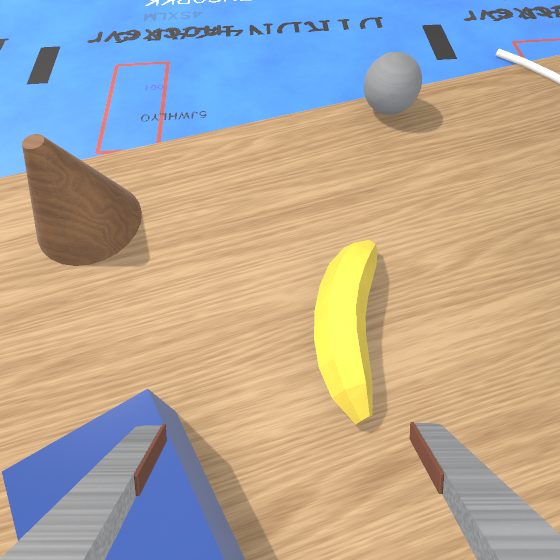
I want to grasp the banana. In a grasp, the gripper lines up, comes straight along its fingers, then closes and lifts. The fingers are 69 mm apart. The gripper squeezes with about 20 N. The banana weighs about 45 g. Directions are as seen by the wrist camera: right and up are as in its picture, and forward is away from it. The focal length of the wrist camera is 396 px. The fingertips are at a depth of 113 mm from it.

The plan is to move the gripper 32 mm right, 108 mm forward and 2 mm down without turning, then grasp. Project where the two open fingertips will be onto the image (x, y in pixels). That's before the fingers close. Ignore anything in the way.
[278, 360] and [402, 359]

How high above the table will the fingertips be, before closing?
7 mm

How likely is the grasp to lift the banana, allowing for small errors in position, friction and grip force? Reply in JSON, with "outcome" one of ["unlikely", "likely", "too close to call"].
{"outcome": "likely"}
